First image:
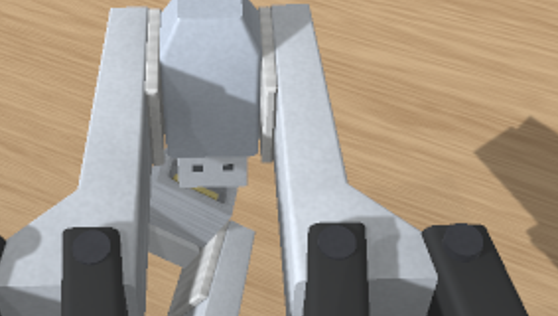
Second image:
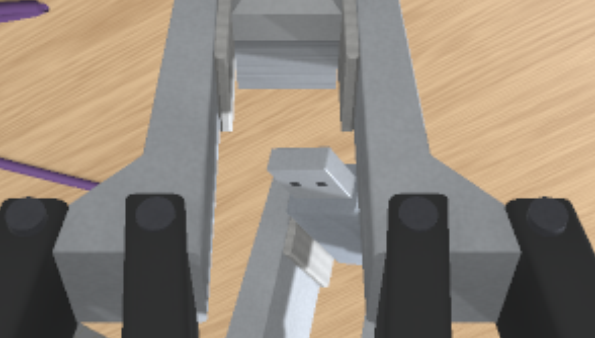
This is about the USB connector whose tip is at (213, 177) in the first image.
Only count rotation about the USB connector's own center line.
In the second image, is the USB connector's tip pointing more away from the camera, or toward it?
Toward
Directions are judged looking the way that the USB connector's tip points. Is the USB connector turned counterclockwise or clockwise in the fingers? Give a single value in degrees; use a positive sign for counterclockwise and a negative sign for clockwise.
0
